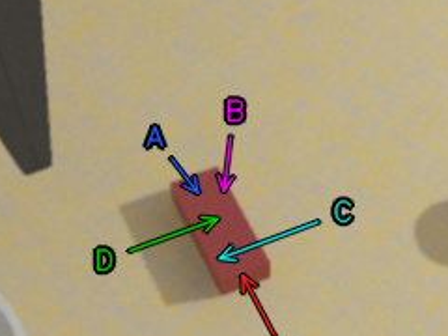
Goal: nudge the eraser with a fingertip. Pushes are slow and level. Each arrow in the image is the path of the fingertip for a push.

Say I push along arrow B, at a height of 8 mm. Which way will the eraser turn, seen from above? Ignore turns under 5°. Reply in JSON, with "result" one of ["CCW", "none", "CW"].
{"result": "CCW"}
